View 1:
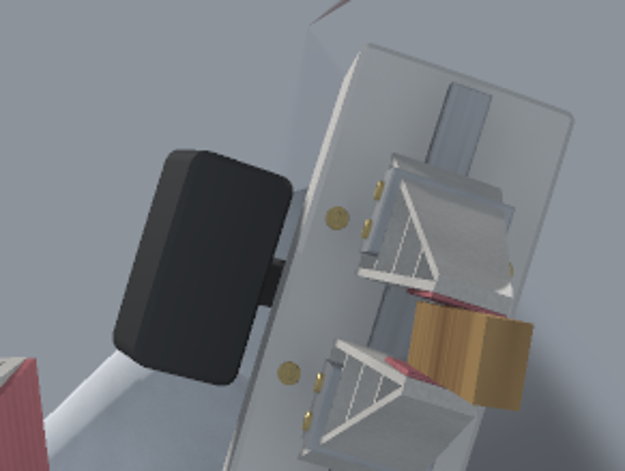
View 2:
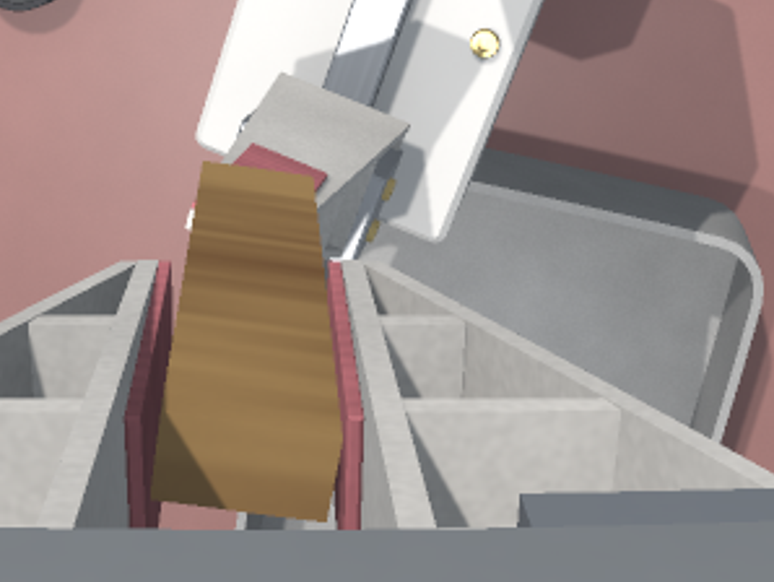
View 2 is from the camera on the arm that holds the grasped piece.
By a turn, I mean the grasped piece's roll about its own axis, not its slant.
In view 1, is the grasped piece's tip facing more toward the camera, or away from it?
toward

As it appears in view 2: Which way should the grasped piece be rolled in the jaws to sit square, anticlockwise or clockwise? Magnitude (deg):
anticlockwise, 8°

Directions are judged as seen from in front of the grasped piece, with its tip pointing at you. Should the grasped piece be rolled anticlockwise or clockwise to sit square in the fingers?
clockwise
